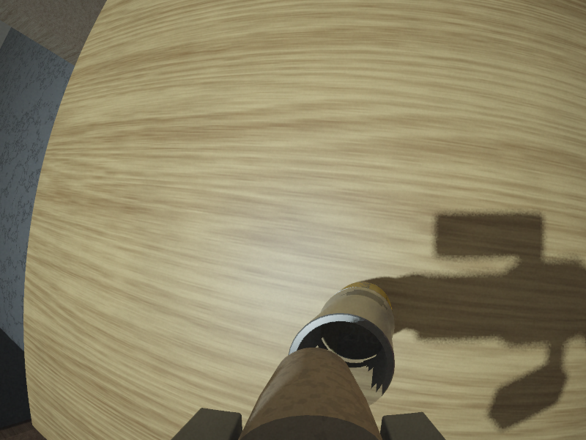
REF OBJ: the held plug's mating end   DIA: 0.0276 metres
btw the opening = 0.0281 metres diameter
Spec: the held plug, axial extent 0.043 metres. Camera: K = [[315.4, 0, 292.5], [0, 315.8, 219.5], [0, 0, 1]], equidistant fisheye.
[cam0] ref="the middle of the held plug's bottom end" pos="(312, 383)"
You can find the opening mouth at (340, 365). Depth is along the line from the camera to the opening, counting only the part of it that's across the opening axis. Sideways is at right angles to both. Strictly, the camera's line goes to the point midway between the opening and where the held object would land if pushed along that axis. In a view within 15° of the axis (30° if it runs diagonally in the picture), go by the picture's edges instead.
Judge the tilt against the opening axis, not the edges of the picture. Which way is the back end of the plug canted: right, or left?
It's canted right.

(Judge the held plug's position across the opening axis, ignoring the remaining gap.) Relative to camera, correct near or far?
Near

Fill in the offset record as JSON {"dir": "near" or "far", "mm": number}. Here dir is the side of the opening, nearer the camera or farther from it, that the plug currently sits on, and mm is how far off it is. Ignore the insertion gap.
{"dir": "far", "mm": 7.8}
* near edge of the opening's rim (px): (360, 325)
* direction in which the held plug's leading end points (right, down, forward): [0.07, 0.06, 1.00]
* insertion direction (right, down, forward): [0.27, 0.13, 0.95]
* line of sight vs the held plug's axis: 26°
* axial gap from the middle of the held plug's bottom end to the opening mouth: 2.6 mm
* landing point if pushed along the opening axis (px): (314, 380)
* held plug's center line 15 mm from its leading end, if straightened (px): (300, 403)
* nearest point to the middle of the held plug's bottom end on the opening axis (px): (338, 368)
